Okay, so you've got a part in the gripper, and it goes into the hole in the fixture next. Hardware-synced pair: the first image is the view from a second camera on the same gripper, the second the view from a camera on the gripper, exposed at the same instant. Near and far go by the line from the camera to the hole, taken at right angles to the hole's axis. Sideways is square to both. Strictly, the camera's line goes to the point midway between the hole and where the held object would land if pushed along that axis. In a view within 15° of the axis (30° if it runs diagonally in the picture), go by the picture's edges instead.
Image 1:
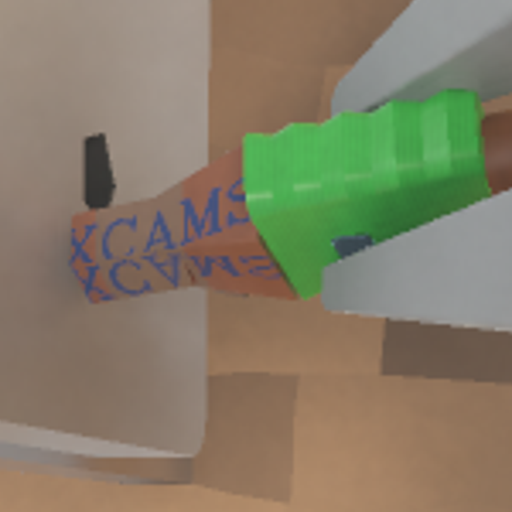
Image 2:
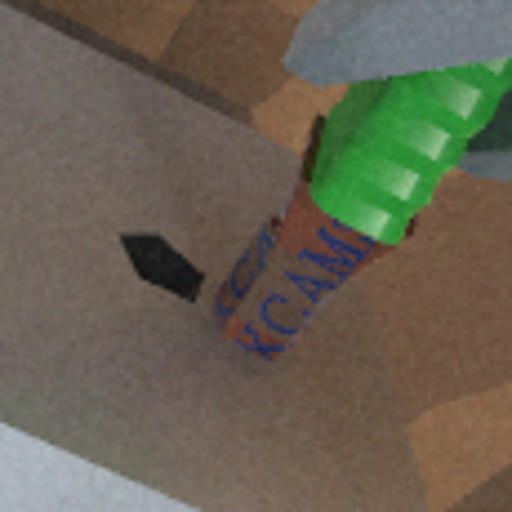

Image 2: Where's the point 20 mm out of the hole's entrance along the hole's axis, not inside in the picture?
x=302, y=90
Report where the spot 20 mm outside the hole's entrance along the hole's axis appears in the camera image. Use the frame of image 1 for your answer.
x=314, y=152
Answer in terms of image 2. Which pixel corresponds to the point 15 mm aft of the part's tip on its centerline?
x=345, y=197
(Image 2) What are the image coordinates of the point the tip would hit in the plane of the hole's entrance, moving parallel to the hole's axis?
x=248, y=333
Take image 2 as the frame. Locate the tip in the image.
x=251, y=329
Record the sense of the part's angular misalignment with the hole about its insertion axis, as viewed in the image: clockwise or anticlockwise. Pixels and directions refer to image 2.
clockwise
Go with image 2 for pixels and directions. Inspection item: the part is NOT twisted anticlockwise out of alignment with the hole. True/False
True
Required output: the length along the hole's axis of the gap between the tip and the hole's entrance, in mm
0.5 mm
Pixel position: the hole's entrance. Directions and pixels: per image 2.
x=163, y=264
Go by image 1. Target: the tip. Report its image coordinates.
x=85, y=257
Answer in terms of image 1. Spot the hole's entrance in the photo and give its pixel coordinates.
x=98, y=177
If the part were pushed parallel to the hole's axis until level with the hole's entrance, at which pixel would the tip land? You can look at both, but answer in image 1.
x=79, y=257
